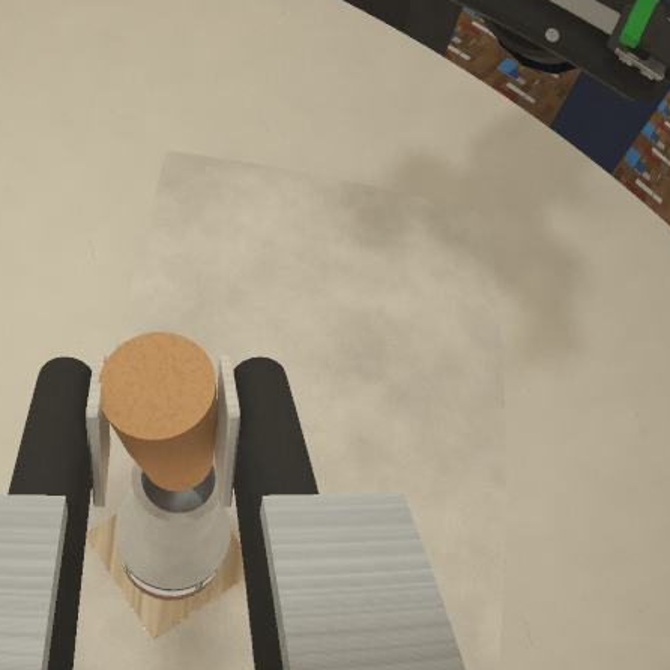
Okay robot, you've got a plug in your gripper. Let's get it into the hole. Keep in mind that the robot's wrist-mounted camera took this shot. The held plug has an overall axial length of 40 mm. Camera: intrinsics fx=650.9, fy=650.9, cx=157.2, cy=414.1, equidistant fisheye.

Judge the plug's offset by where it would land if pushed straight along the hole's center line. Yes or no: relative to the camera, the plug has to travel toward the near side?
No
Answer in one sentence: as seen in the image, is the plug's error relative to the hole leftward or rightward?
Its error is leftward.
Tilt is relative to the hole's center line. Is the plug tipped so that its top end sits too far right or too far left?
left
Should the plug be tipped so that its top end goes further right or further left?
right
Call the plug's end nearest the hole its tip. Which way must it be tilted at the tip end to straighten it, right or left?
left
